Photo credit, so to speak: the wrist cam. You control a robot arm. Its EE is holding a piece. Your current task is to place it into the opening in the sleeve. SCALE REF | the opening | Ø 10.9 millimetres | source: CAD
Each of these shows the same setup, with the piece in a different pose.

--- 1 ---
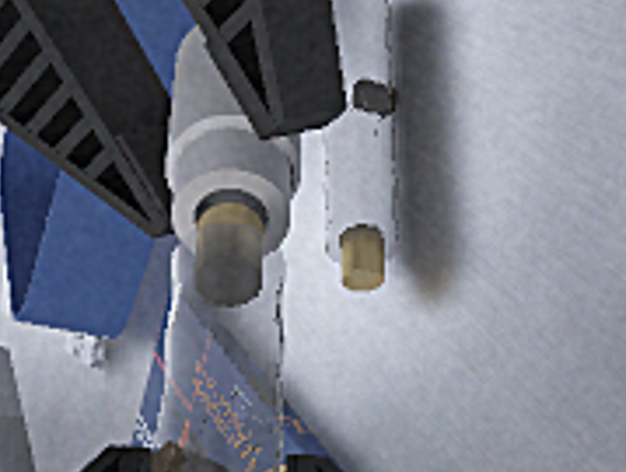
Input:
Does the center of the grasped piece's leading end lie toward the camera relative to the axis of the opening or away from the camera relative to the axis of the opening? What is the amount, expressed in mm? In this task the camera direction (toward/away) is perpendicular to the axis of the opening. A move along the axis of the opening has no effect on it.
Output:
0.0 mm

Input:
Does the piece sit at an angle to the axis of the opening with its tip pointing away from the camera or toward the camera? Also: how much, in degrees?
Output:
0.0°

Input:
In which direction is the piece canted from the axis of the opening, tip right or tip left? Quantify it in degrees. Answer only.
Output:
0.0°
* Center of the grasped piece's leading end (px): (230, 227)

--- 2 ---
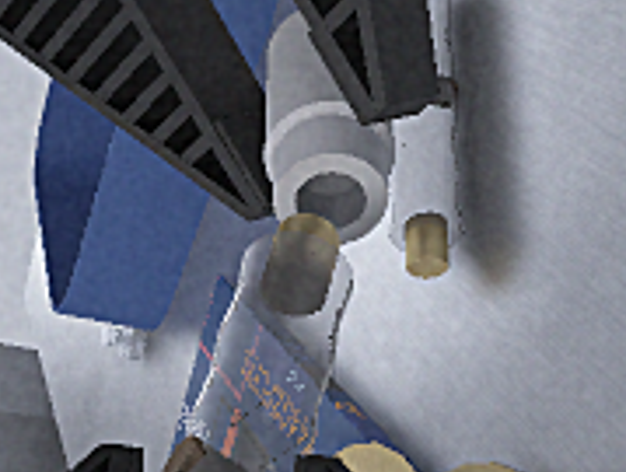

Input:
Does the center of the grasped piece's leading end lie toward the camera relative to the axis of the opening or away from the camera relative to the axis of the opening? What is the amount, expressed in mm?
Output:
Toward, 2.1 mm

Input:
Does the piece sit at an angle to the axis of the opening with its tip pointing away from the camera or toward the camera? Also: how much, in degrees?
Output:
Away, 1.7°

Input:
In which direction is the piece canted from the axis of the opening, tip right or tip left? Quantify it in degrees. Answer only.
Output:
Right, 11.1°
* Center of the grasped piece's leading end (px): (308, 238)
